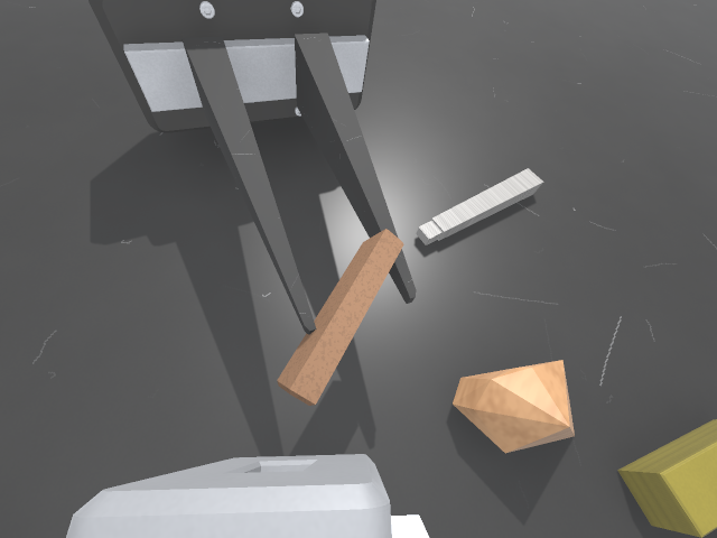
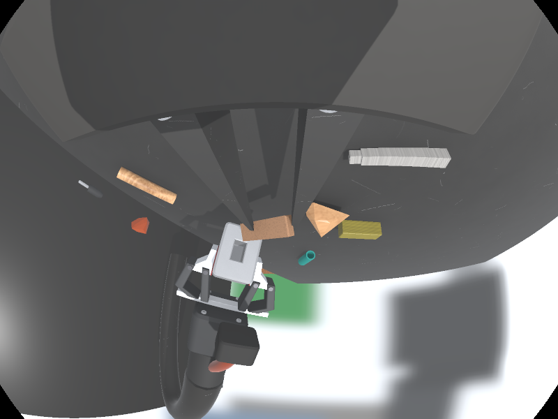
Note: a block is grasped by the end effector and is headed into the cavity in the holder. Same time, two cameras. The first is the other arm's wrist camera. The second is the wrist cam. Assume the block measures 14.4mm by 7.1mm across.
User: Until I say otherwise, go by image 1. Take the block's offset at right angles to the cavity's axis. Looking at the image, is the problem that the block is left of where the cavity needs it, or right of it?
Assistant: It's right of it.
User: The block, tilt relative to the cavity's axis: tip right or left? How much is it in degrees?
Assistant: 29° left
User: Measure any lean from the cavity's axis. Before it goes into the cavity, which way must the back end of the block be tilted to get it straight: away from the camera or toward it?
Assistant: The back end must be tilted 7° away from the camera.
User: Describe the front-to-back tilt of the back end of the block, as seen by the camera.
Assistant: Leaning toward the camera
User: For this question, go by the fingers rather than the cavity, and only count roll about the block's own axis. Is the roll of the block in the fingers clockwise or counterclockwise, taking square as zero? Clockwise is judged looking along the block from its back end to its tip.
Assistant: Counterclockwise
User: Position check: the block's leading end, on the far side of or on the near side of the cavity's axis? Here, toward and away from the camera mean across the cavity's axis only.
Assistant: Far side
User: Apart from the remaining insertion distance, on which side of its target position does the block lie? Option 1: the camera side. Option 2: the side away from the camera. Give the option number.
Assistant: 2
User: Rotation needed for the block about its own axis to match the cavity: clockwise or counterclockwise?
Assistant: Clockwise
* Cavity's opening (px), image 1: [277, 465]
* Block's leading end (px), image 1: [292, 395]
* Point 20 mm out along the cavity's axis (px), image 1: [286, 355]
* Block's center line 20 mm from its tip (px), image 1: [334, 324]
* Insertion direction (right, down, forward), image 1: [0.02, 0.89, -0.45]
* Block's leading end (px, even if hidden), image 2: [244, 232]
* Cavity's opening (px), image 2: [238, 250]
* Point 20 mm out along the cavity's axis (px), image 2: [242, 246]
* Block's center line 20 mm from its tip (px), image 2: [260, 229]
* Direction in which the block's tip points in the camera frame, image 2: [-0.74, 0.17, 0.65]
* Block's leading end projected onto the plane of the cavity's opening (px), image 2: [241, 236]
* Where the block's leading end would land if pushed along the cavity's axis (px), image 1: [288, 458]
